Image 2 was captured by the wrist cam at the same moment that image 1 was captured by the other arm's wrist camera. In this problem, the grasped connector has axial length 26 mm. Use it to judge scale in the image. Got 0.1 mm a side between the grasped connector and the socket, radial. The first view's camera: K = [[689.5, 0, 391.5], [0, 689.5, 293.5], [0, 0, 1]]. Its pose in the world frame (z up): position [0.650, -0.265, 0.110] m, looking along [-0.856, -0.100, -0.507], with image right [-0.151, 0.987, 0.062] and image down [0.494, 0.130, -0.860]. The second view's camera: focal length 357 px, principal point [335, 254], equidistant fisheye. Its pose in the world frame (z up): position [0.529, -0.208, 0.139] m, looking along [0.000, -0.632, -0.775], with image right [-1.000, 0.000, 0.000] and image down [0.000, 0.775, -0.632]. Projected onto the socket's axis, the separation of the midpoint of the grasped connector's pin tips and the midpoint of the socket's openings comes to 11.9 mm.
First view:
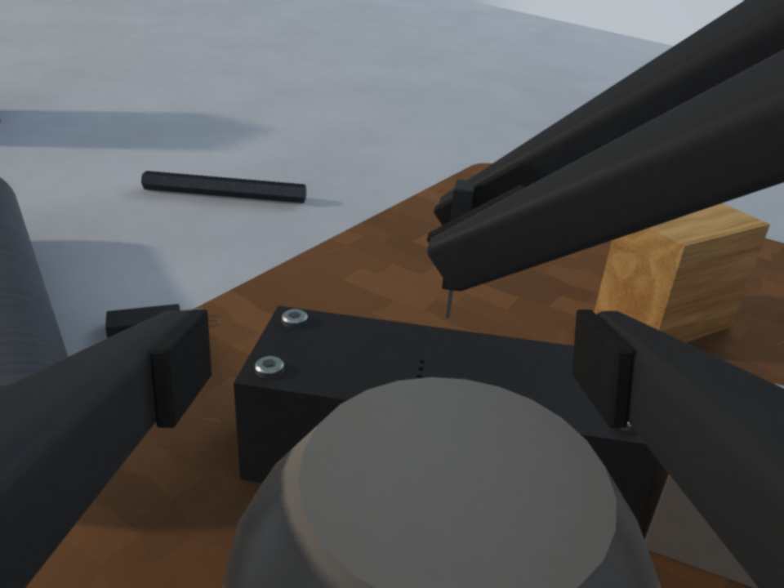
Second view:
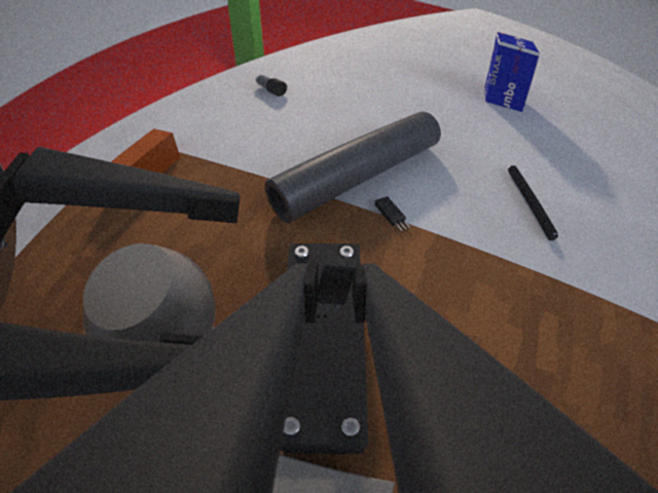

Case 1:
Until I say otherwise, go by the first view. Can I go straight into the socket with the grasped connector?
Not yet. Tilt the grasped connector's top 8° toward the camera, pivoting on its tip. Shift the grasped connector 4.3 mm left and 3.7 mm toward the camera. Then slide it straight in.
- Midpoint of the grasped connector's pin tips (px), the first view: [448, 312]
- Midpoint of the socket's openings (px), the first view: [420, 368]
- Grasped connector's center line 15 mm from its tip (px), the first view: [457, 240]
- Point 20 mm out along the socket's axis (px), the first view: [429, 283]
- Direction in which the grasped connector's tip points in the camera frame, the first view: [-0.08, 0.92, 0.38]
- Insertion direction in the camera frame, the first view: [-0.06, 0.86, 0.51]
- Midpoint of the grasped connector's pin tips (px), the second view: [328, 309]
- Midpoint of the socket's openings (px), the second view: [318, 316]
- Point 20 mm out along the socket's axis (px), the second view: [315, 285]
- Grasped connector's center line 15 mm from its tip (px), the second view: [334, 284]
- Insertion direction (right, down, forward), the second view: [0.00, 0.63, 0.77]
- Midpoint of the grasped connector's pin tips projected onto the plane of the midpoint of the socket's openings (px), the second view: [328, 326]
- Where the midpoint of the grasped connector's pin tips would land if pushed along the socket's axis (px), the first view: [442, 360]
